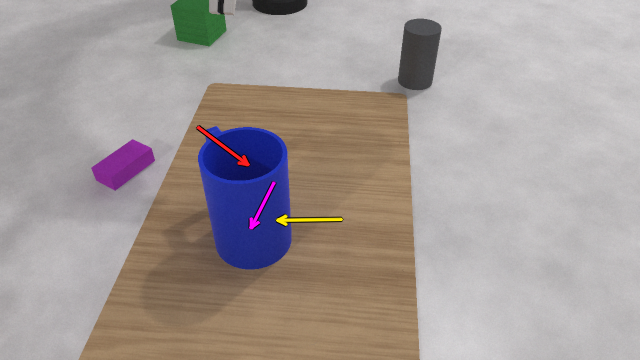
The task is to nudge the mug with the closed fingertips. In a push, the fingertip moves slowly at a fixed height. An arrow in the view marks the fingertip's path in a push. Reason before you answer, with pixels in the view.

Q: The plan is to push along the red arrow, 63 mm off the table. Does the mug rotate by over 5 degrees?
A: Center of mass: (245, 199)
Path: (198, 127) to (247, 164)
Looking along the push, its line passes 18 mm left of the center of mass.
Pushing on the left turns it clockwise.
Answer: Yes
